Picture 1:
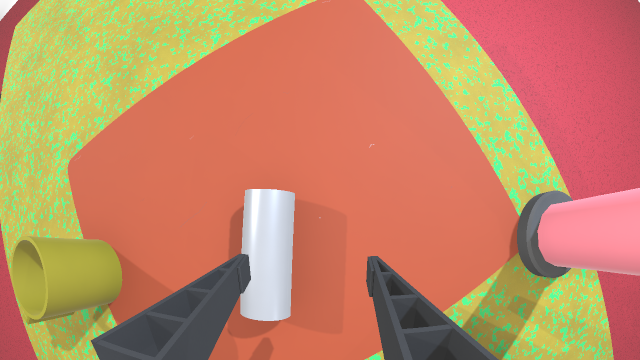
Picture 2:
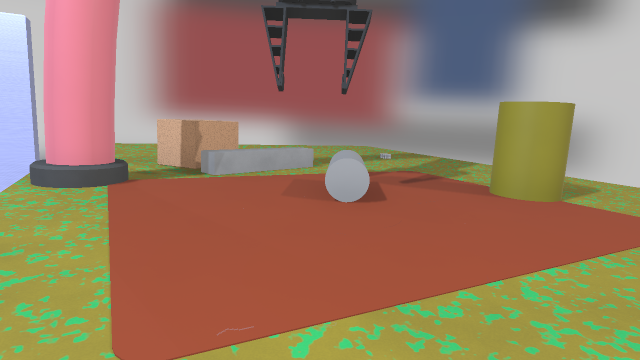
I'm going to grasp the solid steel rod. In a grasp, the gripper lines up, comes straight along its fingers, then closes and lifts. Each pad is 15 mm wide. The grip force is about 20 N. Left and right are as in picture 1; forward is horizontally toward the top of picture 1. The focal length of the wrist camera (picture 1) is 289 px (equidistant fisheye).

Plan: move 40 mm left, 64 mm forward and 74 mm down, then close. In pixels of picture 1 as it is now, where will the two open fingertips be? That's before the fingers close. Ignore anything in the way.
[231, 176] and [304, 176]

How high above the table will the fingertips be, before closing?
32 mm

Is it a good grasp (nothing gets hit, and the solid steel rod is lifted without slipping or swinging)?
No

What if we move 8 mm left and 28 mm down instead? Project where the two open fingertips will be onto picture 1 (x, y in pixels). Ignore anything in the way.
[251, 261] and [349, 263]

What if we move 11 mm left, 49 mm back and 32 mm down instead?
[249, 332] and [342, 336]

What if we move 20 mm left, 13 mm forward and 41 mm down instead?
[239, 239] and [329, 241]

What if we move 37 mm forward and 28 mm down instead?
[263, 203] and [360, 203]

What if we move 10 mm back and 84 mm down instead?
[279, 268] and [354, 269]

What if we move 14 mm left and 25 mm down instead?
[240, 261] and [338, 264]

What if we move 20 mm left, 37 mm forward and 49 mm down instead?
[243, 206] and [329, 207]

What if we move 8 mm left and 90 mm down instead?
[270, 254] and [344, 256]
